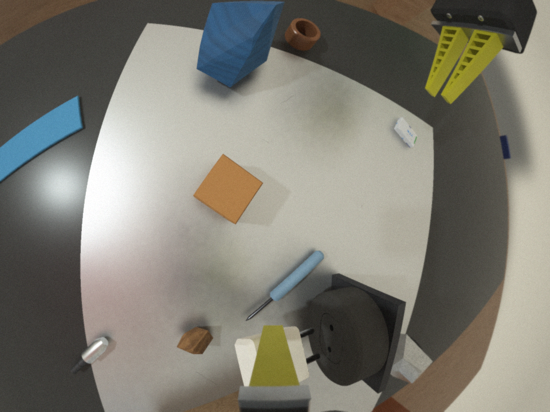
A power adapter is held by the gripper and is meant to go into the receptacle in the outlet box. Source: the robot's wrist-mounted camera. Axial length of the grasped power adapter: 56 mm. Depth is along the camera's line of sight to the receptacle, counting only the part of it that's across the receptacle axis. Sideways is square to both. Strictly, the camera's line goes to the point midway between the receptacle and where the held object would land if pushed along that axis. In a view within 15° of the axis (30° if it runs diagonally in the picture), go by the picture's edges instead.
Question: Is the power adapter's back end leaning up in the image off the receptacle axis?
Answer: no
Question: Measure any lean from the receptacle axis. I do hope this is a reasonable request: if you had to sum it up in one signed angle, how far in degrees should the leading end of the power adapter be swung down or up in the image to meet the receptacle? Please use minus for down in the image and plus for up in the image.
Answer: -7°
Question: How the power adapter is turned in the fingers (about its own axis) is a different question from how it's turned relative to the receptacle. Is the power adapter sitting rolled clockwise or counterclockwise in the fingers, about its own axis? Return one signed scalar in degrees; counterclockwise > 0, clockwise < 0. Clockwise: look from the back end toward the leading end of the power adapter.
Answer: 26
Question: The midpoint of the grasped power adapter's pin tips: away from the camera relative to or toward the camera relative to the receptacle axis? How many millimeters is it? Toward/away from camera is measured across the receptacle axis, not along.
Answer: away, 0.1 mm
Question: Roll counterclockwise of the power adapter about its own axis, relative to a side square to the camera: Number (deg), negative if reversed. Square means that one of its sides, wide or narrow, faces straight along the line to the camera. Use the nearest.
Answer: -17
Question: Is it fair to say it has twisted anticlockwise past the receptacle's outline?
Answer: Yes
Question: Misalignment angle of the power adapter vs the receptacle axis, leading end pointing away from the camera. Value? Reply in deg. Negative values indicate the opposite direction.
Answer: 22
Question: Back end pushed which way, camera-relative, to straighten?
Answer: Away from the camera.
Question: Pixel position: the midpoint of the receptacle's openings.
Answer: (330, 338)
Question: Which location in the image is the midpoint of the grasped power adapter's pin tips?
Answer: (315, 343)
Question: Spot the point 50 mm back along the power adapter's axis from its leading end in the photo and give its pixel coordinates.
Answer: (255, 367)
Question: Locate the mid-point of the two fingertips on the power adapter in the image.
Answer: (273, 357)
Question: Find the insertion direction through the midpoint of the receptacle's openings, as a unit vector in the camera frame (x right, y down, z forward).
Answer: [0.95, -0.01, 0.32]
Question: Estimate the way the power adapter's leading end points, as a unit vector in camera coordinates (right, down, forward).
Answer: [0.75, 0.12, 0.65]
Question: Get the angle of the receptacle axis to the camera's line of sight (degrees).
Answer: 62°
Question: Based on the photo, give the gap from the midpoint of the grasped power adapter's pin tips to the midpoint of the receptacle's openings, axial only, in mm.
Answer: 12.0 mm
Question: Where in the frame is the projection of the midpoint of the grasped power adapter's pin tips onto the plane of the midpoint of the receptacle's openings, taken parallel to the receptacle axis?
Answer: (330, 338)
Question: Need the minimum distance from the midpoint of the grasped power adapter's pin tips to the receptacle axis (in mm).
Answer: 0.1 mm
